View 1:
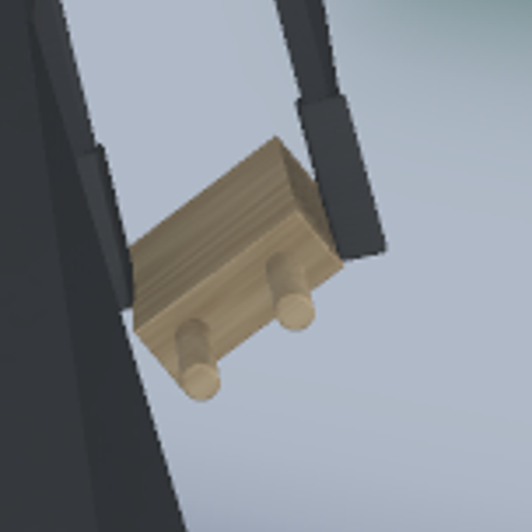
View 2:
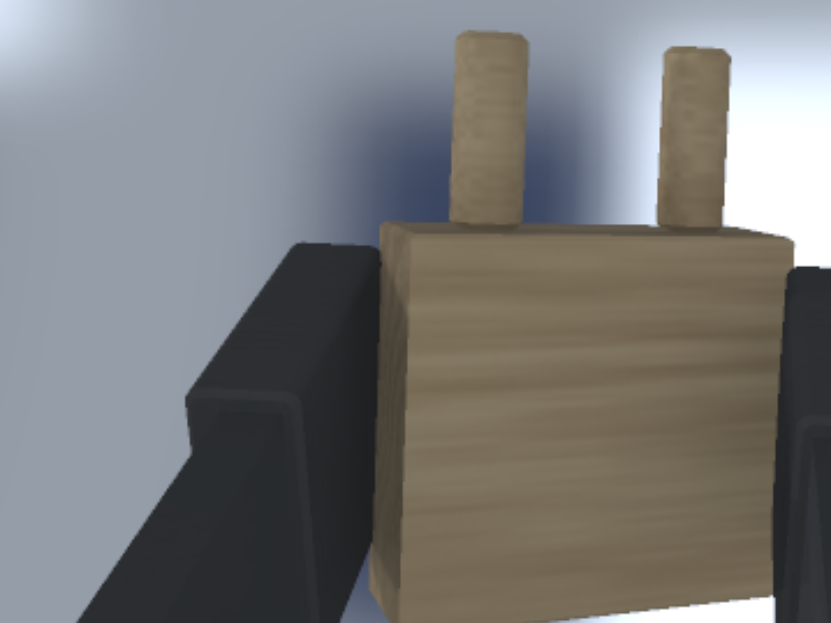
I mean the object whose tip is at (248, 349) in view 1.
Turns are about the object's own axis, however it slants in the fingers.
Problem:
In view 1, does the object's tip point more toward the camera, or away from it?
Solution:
toward
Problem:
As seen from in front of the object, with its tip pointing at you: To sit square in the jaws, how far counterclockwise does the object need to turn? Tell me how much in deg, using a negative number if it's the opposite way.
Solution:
-24.7
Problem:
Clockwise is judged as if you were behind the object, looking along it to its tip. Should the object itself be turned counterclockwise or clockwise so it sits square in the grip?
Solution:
counterclockwise
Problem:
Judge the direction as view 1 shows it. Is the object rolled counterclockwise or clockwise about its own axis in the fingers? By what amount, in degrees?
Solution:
24.7° counterclockwise
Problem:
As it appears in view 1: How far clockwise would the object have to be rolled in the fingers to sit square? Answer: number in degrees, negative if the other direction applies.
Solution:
24.7
